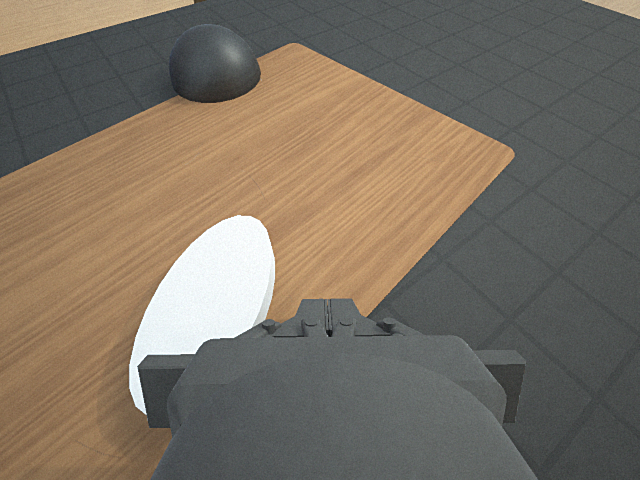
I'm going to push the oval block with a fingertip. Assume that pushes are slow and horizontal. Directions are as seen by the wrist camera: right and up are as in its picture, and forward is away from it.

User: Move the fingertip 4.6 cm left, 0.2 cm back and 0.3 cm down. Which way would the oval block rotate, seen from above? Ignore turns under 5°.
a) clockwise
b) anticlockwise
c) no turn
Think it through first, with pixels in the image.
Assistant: The push goes from (327, 309) to (221, 316).
In the image, it goes mostly left.
The center of mass is at (213, 303).
The push's line passes below the center of mass.
Pushing left, below the center of mass, turns it clockwise.
Answer: a
